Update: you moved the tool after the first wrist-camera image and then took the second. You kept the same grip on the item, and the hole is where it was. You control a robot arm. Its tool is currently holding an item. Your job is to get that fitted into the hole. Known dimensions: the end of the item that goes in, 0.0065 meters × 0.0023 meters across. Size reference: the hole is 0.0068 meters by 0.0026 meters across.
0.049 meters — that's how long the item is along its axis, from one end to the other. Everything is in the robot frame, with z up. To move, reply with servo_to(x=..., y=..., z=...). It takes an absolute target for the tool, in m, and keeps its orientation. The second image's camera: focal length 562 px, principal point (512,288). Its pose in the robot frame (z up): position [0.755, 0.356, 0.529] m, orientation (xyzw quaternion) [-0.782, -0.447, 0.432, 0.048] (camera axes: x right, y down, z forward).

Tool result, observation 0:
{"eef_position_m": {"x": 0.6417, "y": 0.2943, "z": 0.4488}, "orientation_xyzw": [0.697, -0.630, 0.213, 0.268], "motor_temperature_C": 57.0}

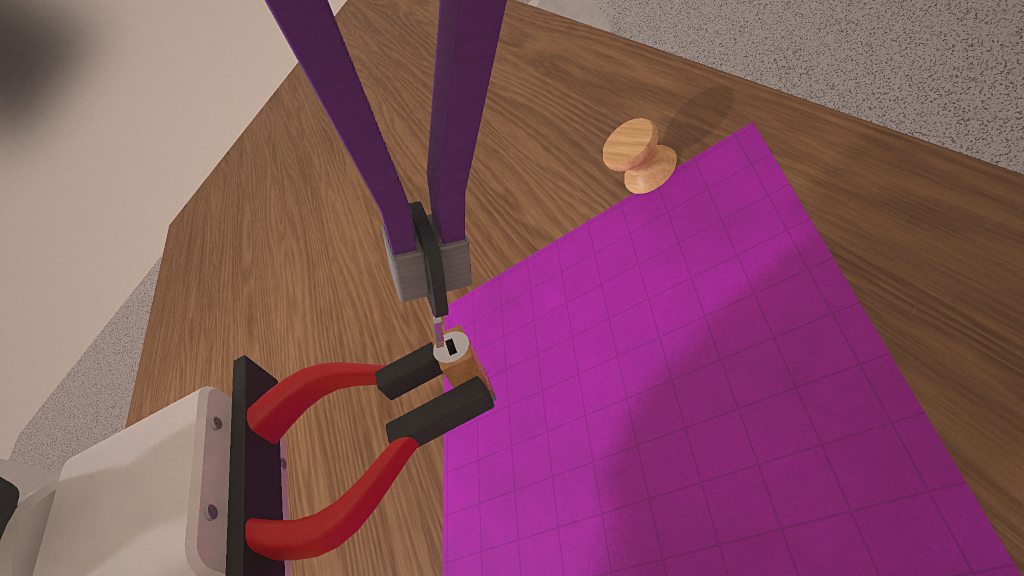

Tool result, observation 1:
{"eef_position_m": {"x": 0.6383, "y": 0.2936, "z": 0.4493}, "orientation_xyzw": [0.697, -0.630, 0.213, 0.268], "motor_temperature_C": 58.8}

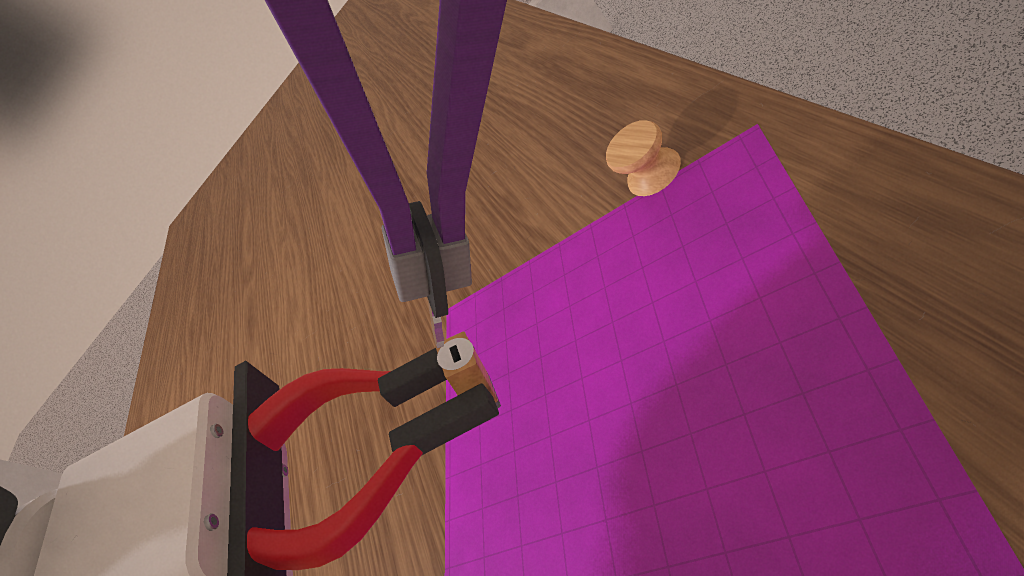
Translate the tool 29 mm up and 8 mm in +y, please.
servo_to(x=0.6383, y=0.3016, z=0.4783)
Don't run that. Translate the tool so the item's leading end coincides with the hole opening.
servo_to(x=0.6358, y=0.2919, z=0.4401)
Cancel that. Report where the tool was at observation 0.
{"x": 0.6417, "y": 0.2943, "z": 0.4488}
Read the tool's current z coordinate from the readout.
0.4493 m
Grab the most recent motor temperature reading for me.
58.8 C
